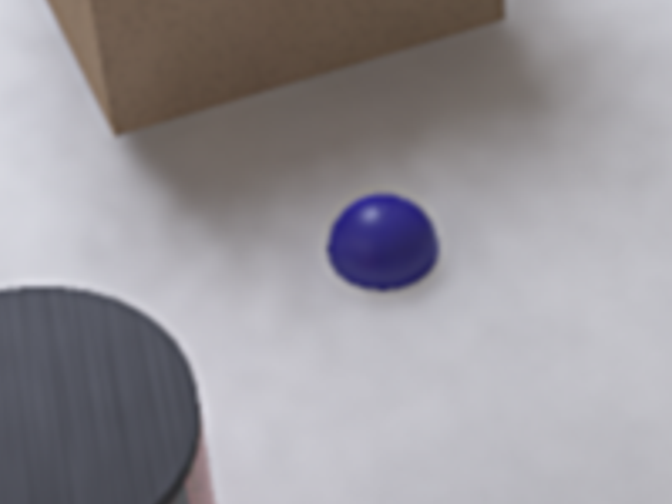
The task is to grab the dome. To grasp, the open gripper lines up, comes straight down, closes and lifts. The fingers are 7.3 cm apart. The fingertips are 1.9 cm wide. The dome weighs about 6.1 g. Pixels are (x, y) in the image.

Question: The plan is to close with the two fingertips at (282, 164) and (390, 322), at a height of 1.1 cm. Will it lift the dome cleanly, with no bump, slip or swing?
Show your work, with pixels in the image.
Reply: Way in: clear.
The fingers overlap it by 0.5 cm from their tips.
They meet a corner or a slope.
That's too steep for friction to hold.
Answer: No
